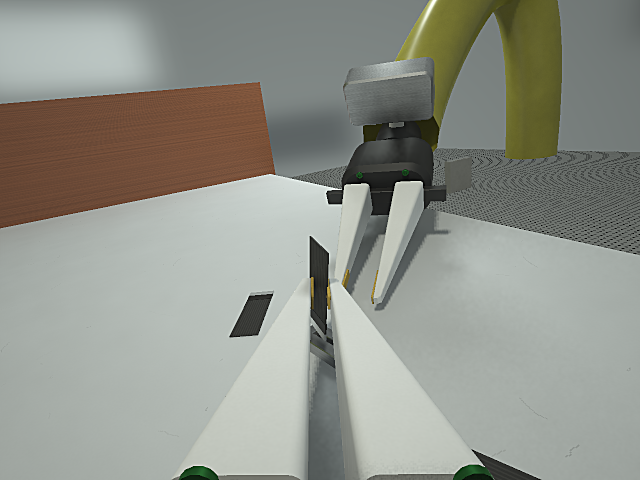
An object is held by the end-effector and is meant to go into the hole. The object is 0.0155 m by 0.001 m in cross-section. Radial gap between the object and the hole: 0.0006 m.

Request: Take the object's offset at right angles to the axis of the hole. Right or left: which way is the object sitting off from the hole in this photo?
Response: left
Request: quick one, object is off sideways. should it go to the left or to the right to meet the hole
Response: to the right
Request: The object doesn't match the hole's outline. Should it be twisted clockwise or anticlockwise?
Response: anticlockwise
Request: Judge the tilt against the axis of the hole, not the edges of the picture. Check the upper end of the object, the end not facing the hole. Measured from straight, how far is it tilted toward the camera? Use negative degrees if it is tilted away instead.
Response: 11°
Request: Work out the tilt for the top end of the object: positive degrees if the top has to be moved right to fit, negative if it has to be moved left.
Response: -7°
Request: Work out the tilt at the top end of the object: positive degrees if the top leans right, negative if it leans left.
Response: +7°
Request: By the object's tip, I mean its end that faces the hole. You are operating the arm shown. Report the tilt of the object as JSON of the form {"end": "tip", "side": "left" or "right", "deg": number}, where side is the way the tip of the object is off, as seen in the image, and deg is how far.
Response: {"end": "tip", "side": "left", "deg": 7}
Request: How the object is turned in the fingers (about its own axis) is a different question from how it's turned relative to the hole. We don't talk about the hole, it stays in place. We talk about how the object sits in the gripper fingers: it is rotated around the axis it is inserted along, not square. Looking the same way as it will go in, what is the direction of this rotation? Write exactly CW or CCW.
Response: CCW
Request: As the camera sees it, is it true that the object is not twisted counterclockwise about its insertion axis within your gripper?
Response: No
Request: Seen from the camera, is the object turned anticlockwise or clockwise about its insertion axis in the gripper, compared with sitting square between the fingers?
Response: Anticlockwise
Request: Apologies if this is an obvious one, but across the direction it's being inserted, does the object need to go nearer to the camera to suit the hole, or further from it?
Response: nearer
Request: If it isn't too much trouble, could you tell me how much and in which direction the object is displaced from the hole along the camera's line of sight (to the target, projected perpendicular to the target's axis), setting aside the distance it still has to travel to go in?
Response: 3.3 mm away from the camera
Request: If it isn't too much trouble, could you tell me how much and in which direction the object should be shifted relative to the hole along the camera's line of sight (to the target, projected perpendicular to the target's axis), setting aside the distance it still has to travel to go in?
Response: 3.3 mm toward the camera
